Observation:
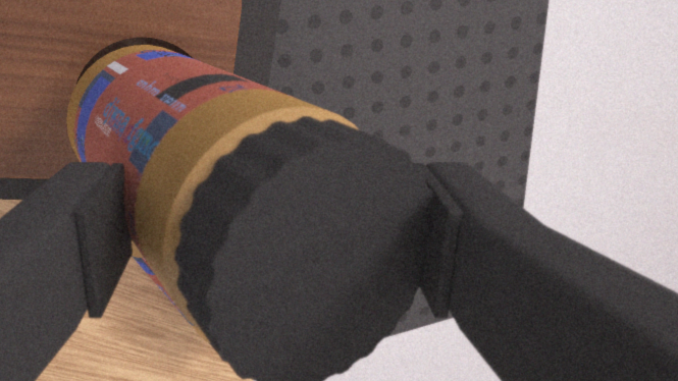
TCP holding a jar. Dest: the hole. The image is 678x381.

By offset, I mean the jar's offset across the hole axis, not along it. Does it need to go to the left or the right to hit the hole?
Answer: right
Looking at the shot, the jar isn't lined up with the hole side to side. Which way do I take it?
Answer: Right
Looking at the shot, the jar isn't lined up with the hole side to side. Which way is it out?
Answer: Left
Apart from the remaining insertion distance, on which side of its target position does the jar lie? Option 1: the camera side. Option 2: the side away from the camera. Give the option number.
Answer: 1
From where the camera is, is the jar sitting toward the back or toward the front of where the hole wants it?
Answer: front
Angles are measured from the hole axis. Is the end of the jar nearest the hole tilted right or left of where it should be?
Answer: left
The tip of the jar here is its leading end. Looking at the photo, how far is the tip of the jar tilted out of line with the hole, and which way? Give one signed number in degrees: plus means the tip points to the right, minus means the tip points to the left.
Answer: -13.4°
